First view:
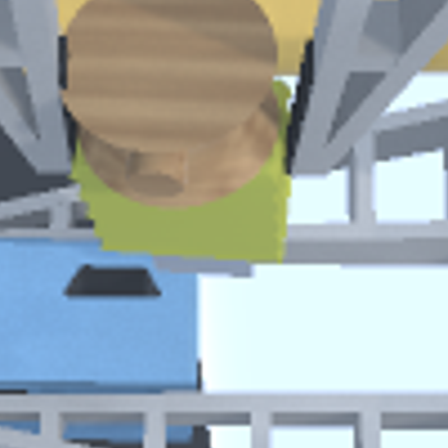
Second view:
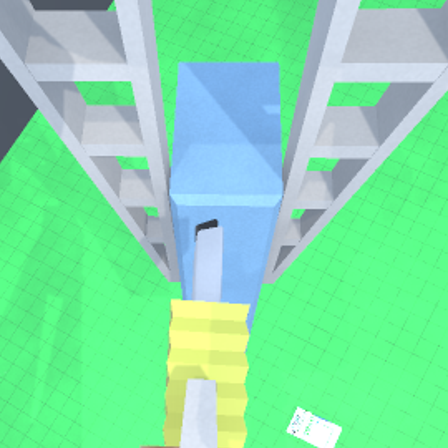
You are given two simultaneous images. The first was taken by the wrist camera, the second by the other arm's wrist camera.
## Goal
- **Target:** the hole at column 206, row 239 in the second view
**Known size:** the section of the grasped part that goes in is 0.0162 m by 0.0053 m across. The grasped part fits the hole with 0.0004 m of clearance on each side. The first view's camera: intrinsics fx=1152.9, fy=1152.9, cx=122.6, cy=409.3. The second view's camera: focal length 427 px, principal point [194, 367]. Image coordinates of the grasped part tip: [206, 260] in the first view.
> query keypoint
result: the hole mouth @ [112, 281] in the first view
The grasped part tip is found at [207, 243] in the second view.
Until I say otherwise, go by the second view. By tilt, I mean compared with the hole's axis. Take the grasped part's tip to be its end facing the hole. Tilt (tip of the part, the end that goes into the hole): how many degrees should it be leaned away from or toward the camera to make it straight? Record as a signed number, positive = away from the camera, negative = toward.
7°
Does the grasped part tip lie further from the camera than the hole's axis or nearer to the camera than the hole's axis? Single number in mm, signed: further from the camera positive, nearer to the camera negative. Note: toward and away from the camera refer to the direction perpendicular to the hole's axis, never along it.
-16
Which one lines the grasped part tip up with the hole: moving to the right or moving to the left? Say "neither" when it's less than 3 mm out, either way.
neither
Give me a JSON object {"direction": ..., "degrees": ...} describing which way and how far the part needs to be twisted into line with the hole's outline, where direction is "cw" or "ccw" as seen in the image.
{"direction": "ccw", "degrees": 6}
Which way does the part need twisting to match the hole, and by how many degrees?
Counterclockwise, 6°
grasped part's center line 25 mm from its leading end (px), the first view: [192, 192]
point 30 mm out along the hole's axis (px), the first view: [105, 208]
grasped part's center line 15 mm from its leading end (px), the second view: [204, 307]
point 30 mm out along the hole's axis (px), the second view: [202, 344]
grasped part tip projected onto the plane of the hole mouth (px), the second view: [209, 198]
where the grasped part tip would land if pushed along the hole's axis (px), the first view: [203, 287]
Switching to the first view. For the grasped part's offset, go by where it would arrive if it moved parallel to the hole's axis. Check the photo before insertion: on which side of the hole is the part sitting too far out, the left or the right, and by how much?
The right, 16 mm
